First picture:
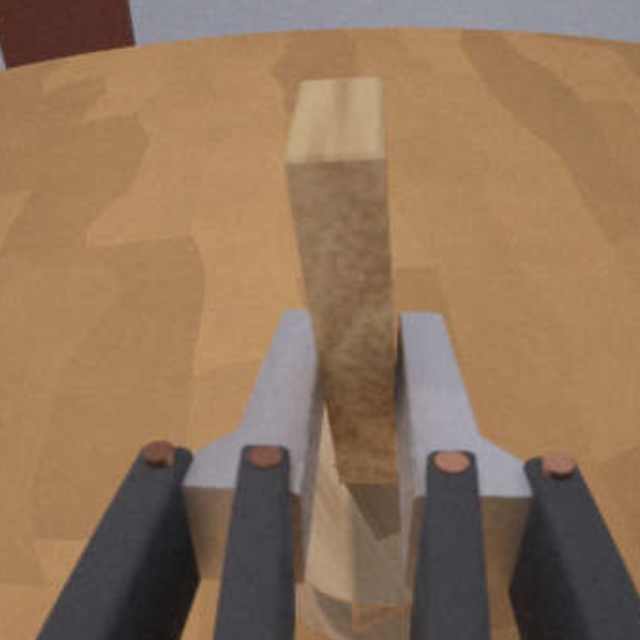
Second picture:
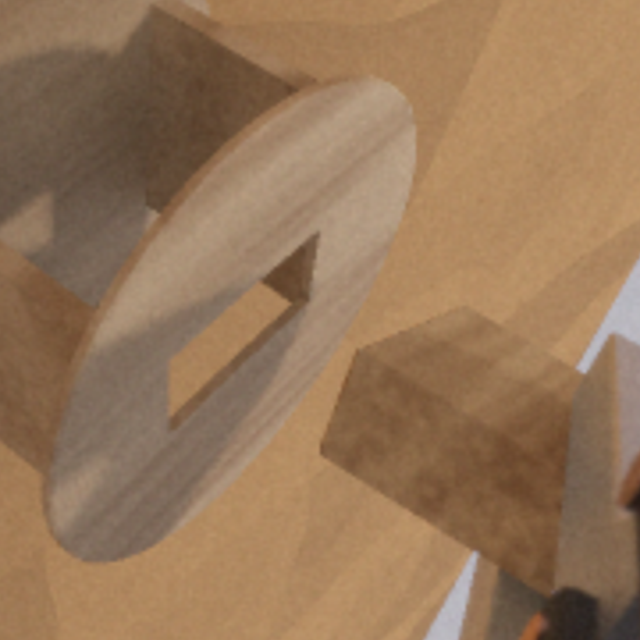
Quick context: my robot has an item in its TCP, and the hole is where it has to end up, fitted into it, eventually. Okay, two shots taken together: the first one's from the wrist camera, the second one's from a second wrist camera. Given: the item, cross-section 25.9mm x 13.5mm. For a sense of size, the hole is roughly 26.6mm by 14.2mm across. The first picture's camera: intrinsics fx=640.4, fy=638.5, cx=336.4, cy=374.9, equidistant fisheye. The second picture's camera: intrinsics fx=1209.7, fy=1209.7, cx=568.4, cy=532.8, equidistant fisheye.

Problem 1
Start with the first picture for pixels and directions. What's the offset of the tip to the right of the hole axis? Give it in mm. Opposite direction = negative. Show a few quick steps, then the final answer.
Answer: Tip at (369, 439), hole at (379, 493)
Gap along the axis ≈ 16.9 mm
Pushed straight in, it lands at (367, 475)
Its miss has a component of 14.2 px to the left
Scale that way ≈ 3.77 px/mm
Offset = 14.2 / 3.77 = 3.8 mm
=> -3.8
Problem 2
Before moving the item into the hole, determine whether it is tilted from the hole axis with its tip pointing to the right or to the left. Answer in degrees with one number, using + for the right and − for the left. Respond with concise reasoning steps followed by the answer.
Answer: Tip at (369, 439)
50 mm back along its center line: (355, 291)
If it were straight, that would be at (377, 283)
The difference has a component of 21.7 px to the left
At about 5.35 px/mm, that's 21.7 / 5.35 = 4.1 mm
Its rear end leans asin(4.1 / 50) = 5° that way, so its tip points to the right
=> 5
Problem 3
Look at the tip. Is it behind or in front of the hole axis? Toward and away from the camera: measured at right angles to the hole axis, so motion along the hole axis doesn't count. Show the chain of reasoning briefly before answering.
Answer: The first picture: tip at (369, 439), hole at (379, 493)
The second picture: tip at (391, 372), hole at (244, 330)
Let g be the gap along the axis, d the offset away from the first picture's camera, and s the offset to the right in the first picture
s ≈ -3.8 mm
In the first picture it looks 13.0 mm out along the axis: 0.51 g + 0.86 d + 0.02 s = 13.0
In the second picture it looks 16.8 mm out along the axis: 0.93 g + 0.33 d + 0.16 s = 16.8
Solving: g = 16.9 mm, d = 5.2 mm
=> behind
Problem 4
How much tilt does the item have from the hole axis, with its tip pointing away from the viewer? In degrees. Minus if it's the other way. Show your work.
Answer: If it were straight, the item would be seen about 36° from end-on
It's seen about 33° from end-on
Its rear end leans 36 - 33 = 3° toward the viewer, so its tip points away from the viewer
=> 3
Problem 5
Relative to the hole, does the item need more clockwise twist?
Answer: No.
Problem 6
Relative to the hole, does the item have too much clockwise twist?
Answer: Yes.
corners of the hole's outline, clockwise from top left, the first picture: (333, 465), (380, 446), (428, 522), (379, 544)
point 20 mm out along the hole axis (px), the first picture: (384, 450)
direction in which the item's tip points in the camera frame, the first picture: [0.09, 0.63, 0.77]
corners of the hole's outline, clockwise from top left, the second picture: (168, 362), (320, 227), (308, 303), (168, 435)
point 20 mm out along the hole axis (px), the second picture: (380, 423)
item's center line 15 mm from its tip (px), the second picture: (499, 437)
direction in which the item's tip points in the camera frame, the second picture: [-0.85, -0.52, 0.14]
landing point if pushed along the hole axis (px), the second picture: (278, 296)
